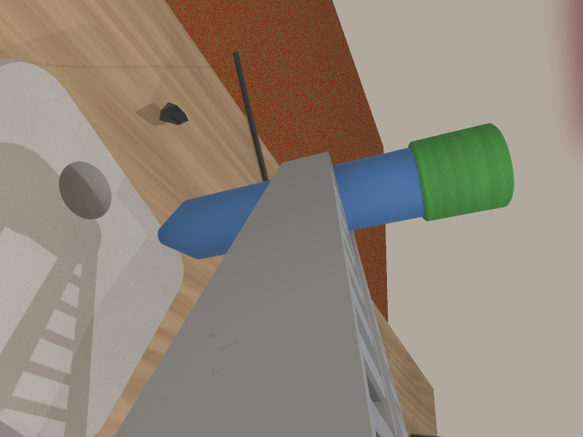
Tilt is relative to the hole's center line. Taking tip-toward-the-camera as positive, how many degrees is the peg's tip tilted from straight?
7 degrees
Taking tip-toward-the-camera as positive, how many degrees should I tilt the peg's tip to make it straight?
-7 degrees
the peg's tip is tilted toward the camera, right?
yes
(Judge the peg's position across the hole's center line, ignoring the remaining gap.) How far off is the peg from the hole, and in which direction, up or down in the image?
16 mm down
